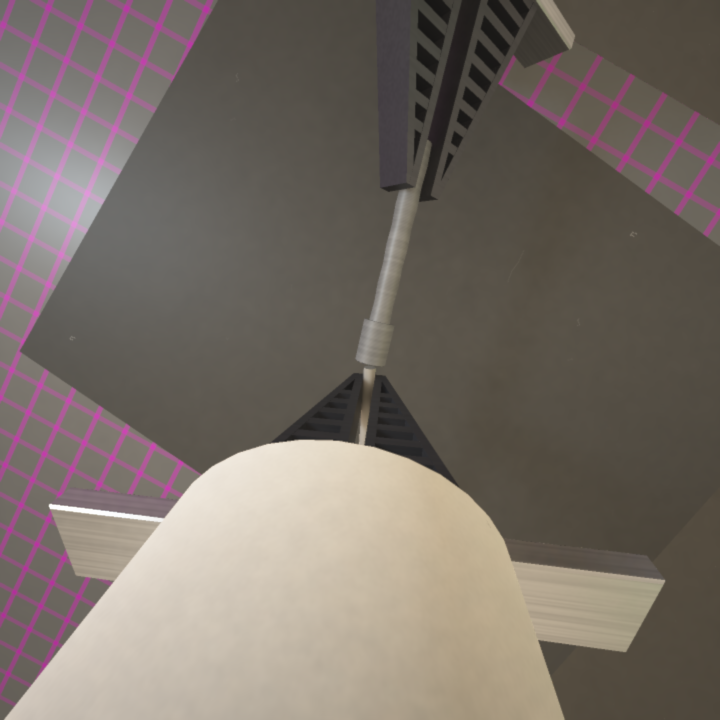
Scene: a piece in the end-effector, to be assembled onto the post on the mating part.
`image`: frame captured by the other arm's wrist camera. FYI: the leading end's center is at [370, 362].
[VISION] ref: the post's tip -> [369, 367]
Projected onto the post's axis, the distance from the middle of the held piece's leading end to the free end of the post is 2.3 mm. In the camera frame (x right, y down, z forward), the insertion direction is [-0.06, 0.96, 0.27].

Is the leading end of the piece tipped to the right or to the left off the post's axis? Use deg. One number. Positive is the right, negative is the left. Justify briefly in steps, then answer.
Leading end at [370, 362]
50 mm back along its center line: [397, 243]
If it were straight, that would be at [378, 239]
The difference has a component of 20.1 px to the right
At about 2.54 px/mm, that's 20.1 / 2.54 = 7.9 mm
Its tail end leans asin(7.9 / 50) = 9° that way, so its leading end points to the left
Final answer: -9

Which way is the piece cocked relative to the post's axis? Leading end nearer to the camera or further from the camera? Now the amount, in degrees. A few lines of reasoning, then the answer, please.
If it were straight, the piece would be seen about 73° from end-on
It's seen about 79° from end-on
Its tail end leans 79 - 73 = 6° further from the camera, so its leading end points nearer to the camera
Final answer: 6° nearer

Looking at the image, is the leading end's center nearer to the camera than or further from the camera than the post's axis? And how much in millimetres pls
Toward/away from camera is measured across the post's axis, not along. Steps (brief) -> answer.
Leading end at [370, 362], post at [369, 367]
Gap along the axis ≈ 2.3 mm
Pushed straight on, it lands at [369, 367]
Its miss has a component of 0.0 px further from the camera
Scale that way ≈ 0.71 px/mm
Offset = 0.0 / 0.71 = 0.0 mm
Final answer: 0.0 mm
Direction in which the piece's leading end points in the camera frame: [-0.22, 0.96, 0.17]
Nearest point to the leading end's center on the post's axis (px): [370, 362]
